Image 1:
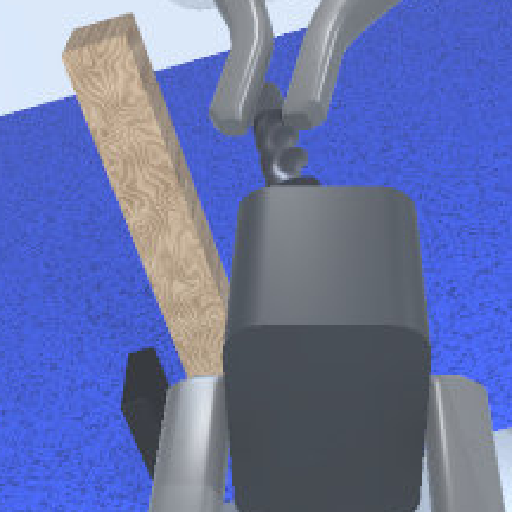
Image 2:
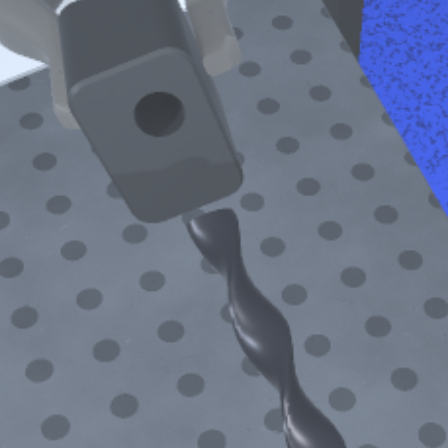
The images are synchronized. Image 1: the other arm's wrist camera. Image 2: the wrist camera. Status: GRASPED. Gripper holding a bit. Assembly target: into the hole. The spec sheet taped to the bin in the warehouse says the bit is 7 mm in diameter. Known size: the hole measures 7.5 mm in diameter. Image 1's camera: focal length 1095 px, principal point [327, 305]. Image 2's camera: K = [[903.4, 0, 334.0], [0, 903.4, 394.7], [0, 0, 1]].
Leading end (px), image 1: [293, 190]
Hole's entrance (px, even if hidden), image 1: [310, 252]
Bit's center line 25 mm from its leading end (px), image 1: [281, 152]
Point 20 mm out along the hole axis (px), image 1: [312, 154]
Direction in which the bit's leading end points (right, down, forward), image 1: [0.10, 0.32, -0.94]
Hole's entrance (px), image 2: [159, 114]
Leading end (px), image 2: [209, 218]
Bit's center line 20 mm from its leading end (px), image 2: [267, 341]
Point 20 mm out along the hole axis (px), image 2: [179, 199]
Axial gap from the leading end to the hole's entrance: 19.6 mm
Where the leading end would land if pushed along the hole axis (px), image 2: [188, 135]
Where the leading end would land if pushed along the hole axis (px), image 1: [289, 288]

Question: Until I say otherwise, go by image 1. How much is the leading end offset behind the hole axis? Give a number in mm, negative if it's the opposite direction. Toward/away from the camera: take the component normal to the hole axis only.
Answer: +5.1

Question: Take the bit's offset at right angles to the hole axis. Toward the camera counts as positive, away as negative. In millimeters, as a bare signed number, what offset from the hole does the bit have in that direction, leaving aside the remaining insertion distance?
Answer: -5.1

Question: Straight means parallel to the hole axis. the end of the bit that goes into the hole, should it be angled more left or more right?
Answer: left

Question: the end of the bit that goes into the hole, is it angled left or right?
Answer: right

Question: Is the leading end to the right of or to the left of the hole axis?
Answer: Left

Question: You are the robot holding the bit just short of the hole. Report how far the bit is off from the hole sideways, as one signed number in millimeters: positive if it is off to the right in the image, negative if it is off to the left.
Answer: -2.3 mm

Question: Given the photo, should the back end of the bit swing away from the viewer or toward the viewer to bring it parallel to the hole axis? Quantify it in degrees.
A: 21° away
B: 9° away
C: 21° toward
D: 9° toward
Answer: C

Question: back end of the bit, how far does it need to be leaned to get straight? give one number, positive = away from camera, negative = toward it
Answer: -21°
